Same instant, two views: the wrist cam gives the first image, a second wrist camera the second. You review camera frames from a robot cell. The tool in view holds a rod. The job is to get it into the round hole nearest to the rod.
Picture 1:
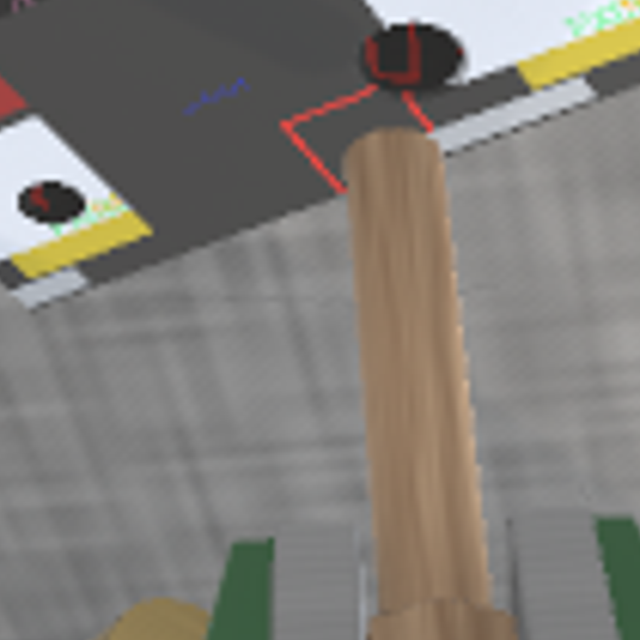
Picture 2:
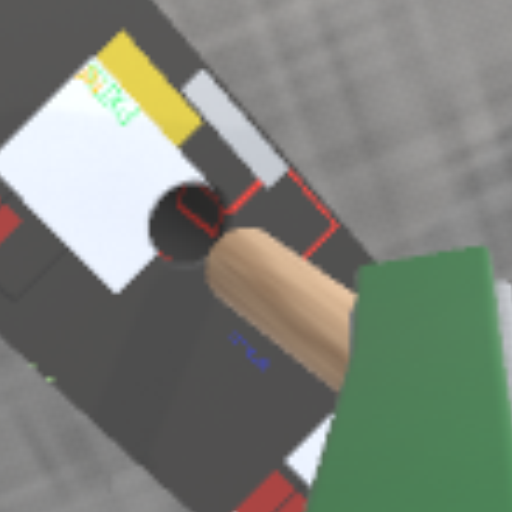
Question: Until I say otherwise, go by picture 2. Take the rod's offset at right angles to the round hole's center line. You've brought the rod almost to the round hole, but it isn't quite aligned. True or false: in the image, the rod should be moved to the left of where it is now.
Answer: True
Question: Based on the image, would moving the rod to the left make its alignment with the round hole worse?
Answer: No
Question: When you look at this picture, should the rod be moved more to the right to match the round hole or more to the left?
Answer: left
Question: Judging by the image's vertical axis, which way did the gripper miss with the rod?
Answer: Down
